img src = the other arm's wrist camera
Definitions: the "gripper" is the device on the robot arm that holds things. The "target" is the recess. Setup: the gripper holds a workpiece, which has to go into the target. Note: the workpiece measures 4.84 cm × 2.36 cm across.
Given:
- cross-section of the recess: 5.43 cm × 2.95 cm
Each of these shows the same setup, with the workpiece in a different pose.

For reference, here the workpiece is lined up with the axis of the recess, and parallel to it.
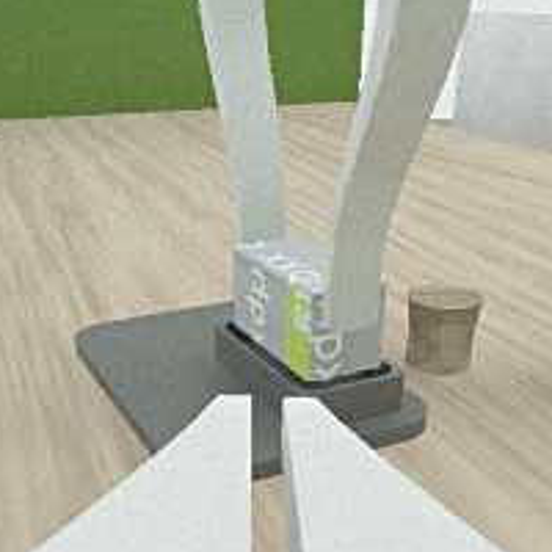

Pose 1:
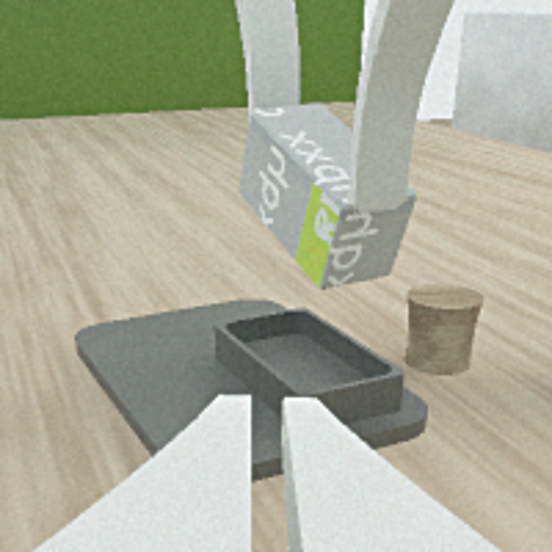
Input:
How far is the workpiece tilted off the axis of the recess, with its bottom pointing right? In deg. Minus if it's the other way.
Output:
-10.3
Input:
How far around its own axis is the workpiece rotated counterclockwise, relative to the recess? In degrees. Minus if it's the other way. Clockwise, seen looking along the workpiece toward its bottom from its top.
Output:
+3.1
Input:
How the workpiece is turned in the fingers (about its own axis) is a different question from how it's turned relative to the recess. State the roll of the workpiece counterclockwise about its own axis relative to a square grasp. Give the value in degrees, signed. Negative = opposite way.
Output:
+3.1
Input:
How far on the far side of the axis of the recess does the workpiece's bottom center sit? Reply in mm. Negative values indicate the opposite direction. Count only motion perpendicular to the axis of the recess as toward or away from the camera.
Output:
+6
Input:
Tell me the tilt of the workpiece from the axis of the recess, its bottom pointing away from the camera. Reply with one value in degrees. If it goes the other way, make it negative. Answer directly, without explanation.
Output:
+17.9
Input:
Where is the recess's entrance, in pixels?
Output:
x=303, y=346
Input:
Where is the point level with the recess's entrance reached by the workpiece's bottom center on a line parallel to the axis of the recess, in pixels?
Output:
x=307, y=339
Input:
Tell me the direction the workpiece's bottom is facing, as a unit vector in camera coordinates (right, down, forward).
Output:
[-0.15, 0.67, 0.73]

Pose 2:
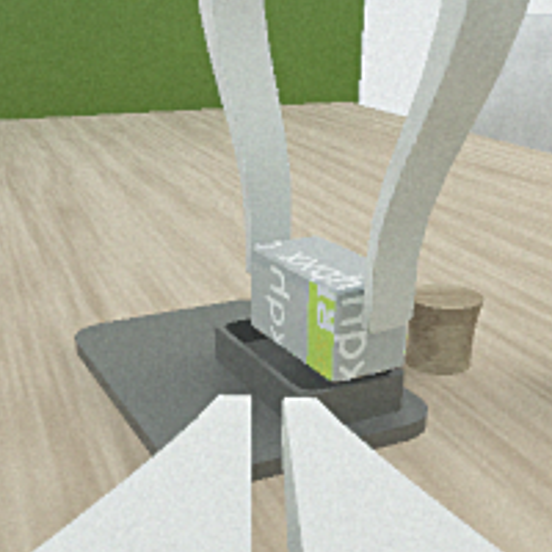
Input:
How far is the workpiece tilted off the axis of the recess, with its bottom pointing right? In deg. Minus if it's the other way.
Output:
+0.3
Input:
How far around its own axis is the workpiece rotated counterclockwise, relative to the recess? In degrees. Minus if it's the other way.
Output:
+0.6
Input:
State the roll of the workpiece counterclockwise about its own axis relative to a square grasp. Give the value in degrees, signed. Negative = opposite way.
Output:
-7.2
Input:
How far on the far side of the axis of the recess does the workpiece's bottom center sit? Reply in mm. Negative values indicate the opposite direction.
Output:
-2
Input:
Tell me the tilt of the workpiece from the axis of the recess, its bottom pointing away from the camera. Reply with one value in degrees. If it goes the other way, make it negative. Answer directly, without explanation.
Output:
-0.7
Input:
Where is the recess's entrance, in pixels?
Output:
x=303, y=346
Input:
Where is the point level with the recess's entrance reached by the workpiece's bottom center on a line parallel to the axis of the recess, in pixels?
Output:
x=322, y=350
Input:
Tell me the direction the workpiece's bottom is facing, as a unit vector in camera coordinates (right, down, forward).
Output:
[0.01, 0.88, 0.47]

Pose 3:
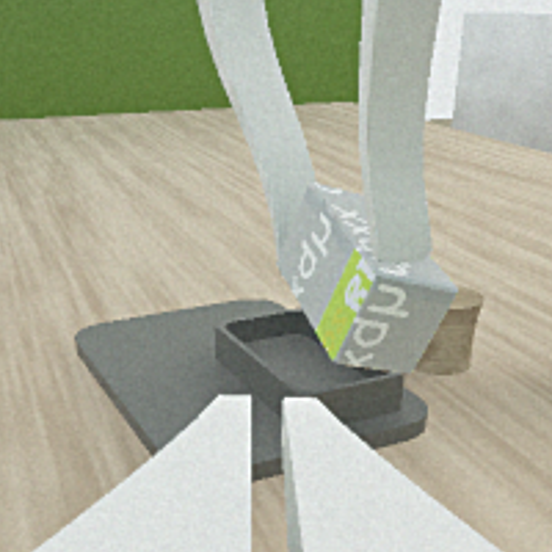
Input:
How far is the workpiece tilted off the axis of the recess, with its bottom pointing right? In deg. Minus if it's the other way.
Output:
-20.9
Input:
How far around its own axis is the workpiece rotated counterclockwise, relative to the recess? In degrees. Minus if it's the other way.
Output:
-7.8
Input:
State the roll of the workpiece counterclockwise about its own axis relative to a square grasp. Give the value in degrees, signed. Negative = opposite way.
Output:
+0.9
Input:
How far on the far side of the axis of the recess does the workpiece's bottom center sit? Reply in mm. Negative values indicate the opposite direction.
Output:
-16
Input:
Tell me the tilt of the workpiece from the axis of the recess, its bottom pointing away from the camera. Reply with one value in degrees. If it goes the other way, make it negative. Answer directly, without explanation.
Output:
+5.6
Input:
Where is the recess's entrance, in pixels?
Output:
x=303, y=346
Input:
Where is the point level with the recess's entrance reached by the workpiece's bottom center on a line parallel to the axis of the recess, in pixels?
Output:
x=336, y=370
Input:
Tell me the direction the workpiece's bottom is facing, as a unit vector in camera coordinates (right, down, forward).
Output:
[-0.34, 0.76, 0.56]

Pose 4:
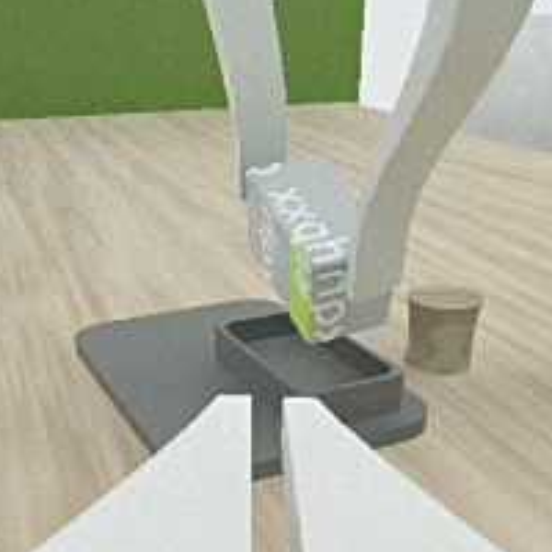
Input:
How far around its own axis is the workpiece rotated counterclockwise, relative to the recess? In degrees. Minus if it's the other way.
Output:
-6.6
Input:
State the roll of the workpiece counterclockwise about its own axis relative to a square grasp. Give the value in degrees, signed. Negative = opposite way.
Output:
-10.7
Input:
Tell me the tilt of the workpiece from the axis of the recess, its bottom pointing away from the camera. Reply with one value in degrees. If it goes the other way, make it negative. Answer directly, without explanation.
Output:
+19.2
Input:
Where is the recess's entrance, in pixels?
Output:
x=303, y=346
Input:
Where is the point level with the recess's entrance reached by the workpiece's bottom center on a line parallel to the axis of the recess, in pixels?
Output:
x=312, y=346
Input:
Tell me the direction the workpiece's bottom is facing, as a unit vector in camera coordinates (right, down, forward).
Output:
[0.03, 0.67, 0.74]

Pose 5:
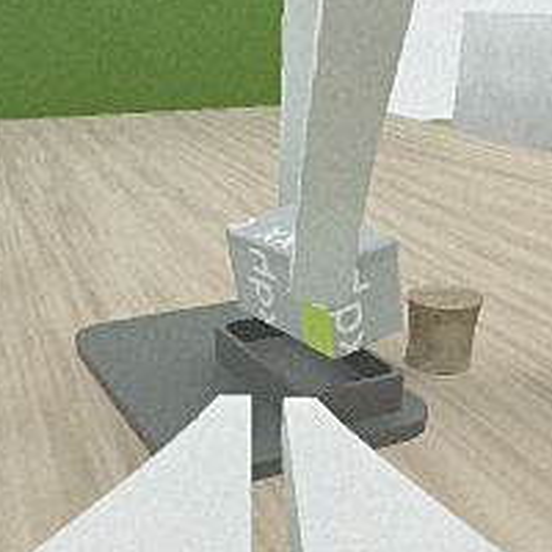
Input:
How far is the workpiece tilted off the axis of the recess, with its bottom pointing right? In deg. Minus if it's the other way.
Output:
+8.6
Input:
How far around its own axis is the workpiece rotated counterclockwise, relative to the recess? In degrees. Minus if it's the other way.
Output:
+5.7
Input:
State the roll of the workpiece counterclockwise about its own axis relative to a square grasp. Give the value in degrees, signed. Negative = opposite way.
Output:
+28.6
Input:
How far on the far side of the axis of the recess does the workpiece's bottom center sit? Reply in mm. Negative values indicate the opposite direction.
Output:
-6
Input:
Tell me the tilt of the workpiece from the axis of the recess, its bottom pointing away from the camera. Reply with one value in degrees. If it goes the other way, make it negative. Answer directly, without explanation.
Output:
+4.7
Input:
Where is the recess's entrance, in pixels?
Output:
x=303, y=346
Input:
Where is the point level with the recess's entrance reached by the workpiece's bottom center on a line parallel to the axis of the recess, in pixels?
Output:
x=315, y=355
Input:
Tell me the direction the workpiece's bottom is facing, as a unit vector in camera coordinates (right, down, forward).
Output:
[0.16, 0.83, 0.53]

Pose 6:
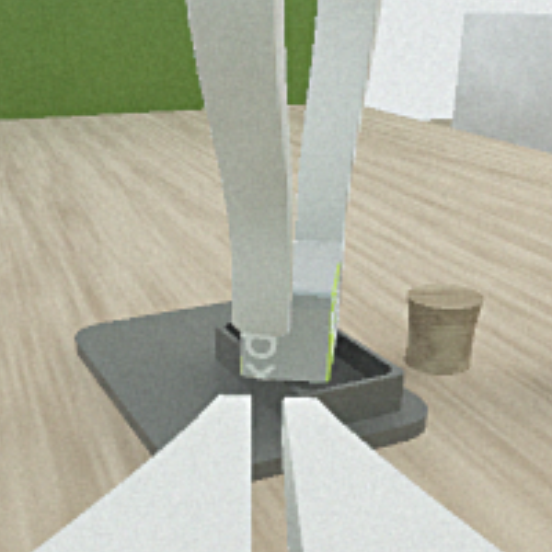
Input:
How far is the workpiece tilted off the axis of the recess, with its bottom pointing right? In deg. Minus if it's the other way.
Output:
-1.0
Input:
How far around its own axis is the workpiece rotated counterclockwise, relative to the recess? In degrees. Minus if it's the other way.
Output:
-34.7
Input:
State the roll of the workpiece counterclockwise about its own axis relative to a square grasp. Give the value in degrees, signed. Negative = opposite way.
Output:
+10.9
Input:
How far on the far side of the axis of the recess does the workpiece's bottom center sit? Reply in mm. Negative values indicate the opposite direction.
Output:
-2
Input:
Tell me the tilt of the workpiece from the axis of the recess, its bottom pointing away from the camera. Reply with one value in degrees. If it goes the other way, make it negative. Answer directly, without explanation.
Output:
-0.3
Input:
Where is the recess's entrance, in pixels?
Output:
x=303, y=346
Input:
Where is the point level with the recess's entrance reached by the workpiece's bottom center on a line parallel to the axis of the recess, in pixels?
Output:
x=293, y=349
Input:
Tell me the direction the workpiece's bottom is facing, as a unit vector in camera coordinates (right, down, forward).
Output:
[-0.01, 0.88, 0.48]

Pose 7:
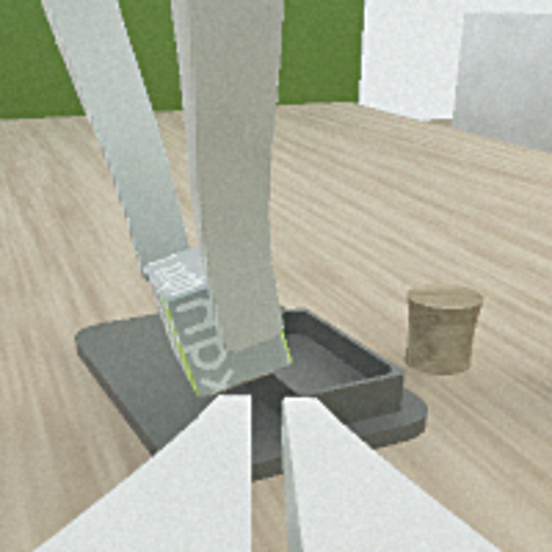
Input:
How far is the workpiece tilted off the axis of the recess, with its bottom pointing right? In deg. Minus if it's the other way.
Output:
+16.3
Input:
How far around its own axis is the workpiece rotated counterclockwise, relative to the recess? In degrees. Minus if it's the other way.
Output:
-11.6
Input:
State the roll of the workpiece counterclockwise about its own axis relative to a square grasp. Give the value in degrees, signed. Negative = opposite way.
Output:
-10.4
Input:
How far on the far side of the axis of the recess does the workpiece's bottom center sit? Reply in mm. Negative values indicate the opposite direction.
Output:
-26
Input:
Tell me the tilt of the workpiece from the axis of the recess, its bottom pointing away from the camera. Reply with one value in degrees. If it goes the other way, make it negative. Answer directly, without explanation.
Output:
-3.9
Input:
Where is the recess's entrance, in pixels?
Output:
x=303, y=346
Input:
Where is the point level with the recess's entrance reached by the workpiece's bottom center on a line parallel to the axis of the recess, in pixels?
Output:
x=227, y=384
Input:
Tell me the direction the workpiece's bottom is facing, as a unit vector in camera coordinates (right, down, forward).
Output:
[0.29, 0.87, 0.40]
